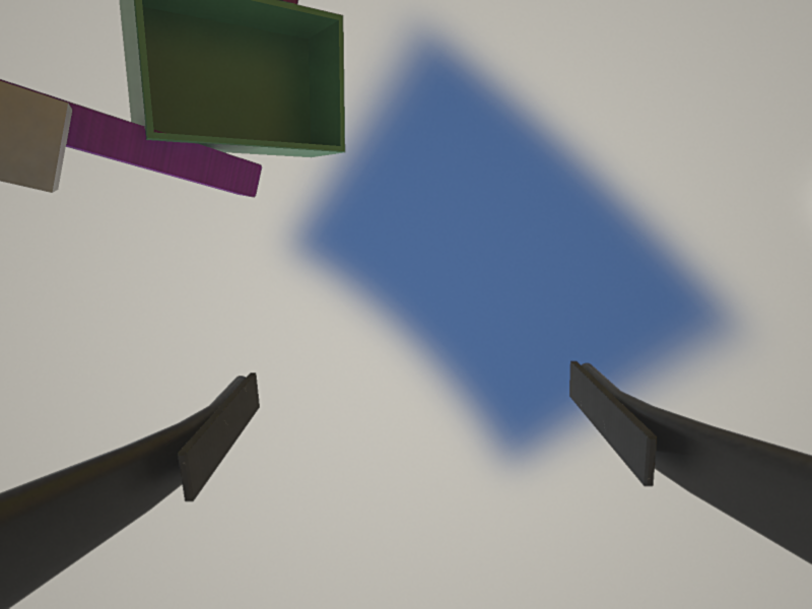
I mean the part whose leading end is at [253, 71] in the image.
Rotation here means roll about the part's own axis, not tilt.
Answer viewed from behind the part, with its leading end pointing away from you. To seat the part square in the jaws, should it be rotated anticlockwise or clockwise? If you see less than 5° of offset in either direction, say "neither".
Anticlockwise
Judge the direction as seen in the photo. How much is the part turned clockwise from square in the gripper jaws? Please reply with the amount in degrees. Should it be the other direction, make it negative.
-15
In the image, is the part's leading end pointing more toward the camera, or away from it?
Toward
